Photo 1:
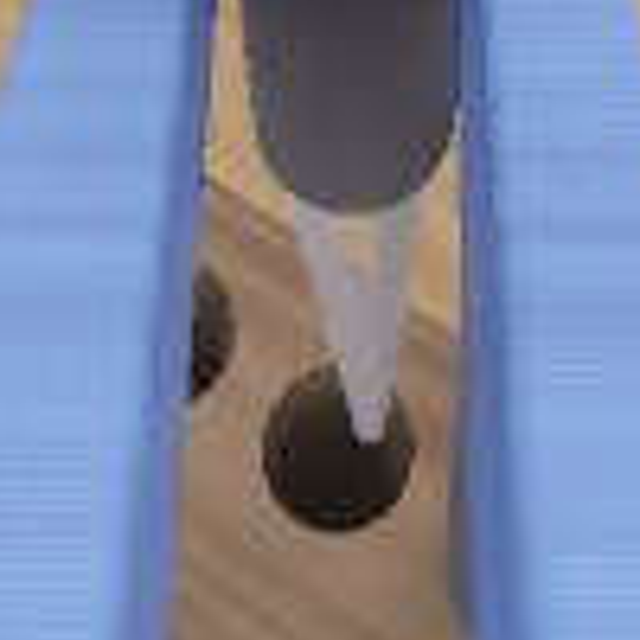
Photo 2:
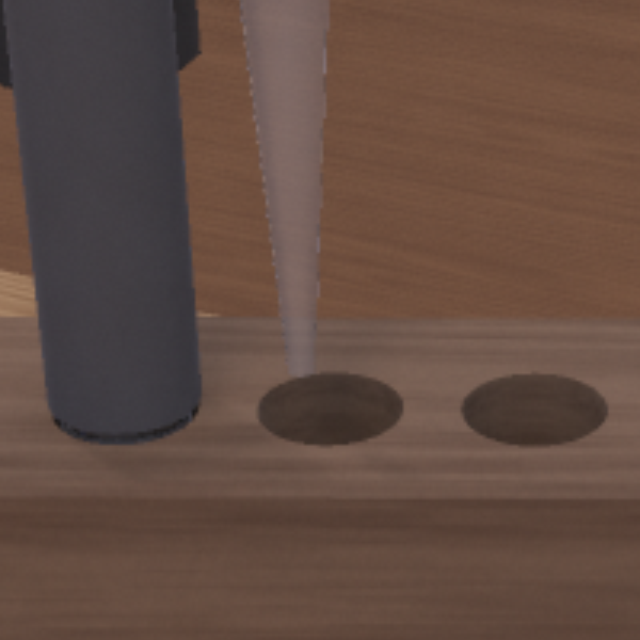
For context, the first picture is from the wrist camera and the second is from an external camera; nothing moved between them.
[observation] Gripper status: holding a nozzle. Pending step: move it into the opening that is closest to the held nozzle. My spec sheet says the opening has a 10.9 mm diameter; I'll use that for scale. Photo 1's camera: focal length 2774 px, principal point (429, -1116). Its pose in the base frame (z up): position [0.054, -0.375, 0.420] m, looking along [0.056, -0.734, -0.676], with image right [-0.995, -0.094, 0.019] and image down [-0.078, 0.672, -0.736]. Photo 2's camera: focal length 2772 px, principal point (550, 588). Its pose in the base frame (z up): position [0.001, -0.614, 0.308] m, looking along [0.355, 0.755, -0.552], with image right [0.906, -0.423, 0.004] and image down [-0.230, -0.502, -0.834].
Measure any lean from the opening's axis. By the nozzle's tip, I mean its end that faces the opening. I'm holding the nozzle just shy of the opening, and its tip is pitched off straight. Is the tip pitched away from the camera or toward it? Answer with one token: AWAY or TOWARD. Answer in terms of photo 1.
AWAY

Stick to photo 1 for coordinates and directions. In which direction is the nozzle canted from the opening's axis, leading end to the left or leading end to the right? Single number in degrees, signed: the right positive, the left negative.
1

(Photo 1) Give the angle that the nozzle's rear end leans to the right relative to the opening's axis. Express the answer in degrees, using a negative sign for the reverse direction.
-1

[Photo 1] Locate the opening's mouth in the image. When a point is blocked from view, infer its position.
(338, 447)

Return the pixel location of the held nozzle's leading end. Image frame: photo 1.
(369, 426)

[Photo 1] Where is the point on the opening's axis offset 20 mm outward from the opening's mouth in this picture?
(337, 339)

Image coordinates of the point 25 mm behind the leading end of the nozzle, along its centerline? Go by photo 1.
(363, 299)

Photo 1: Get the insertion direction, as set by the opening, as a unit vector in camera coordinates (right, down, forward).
[-0.02, 0.74, 0.68]

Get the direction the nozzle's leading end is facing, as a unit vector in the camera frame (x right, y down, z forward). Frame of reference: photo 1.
[0.00, 0.71, 0.70]

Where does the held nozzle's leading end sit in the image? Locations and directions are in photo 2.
(301, 370)

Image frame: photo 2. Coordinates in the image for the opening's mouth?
(330, 408)

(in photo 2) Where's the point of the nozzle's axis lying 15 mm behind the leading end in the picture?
(292, 180)

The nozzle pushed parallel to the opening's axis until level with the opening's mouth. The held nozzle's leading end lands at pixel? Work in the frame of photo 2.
(304, 416)

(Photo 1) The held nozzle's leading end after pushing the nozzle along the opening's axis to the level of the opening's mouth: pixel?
(369, 446)
